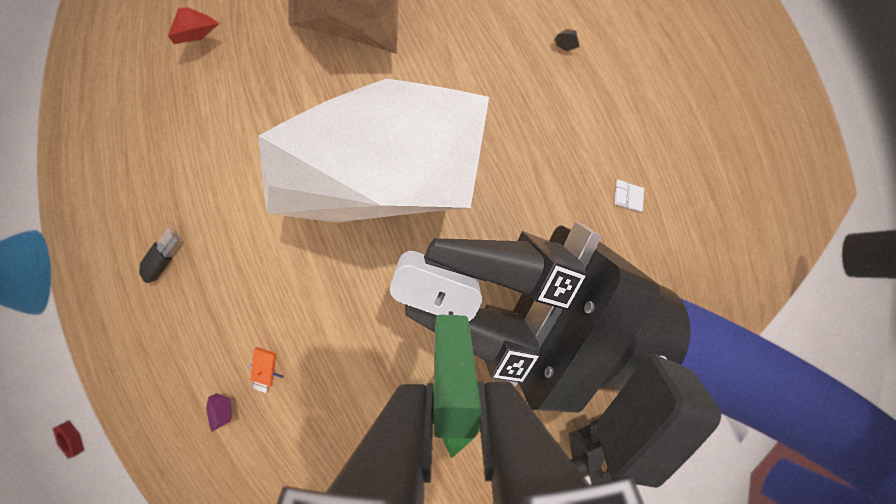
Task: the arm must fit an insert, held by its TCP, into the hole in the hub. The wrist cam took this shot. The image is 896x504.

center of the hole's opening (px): (439, 299)
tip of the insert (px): (450, 316)
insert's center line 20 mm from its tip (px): (452, 352)
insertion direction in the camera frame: [-0.03, -0.33, 0.94]
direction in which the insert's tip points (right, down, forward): [-0.04, -0.37, 0.93]
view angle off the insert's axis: 33°
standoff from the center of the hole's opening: 10.7 mm
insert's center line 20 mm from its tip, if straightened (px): (451, 350)
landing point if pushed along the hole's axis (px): (449, 301)
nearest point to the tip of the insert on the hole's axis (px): (439, 313)

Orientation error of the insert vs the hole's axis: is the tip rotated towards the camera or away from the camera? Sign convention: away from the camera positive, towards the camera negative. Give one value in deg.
-2

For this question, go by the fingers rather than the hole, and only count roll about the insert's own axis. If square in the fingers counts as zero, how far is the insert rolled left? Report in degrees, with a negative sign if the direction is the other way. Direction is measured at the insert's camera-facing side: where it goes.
-5

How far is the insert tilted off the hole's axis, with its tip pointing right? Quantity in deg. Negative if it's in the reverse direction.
-1

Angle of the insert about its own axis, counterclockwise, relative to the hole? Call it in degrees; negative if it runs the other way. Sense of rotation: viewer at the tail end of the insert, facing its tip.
18

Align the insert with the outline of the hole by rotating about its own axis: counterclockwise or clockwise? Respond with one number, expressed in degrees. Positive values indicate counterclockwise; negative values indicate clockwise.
-18
